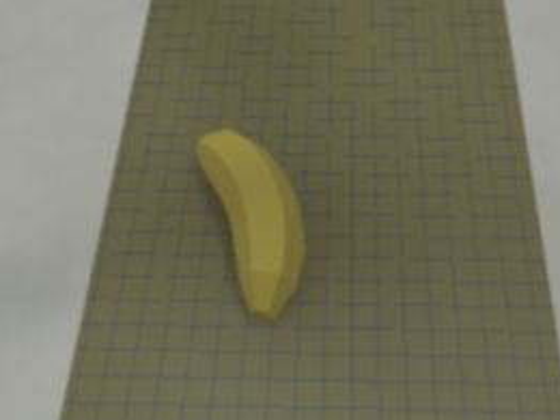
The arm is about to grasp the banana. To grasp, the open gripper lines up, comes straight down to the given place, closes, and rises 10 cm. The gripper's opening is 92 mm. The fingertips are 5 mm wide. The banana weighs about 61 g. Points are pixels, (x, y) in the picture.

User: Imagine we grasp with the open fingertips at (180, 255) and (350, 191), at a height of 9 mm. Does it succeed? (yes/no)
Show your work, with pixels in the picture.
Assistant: Way in: clear.
The fingers overlap it by 21 mm from their tips.
Width at the pads: 34 mm
Once gripped, the pads press on it head-on.
Weight: about 61 g
Center of mass: (254, 207), 9 mm horizontally from the middle of where it's gripped
The pads can hold that.
Answer: yes
